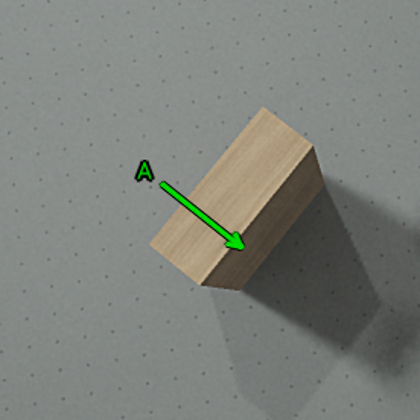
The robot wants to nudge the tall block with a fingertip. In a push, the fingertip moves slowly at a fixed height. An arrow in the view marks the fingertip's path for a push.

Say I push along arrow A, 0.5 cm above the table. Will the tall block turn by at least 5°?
Yes.
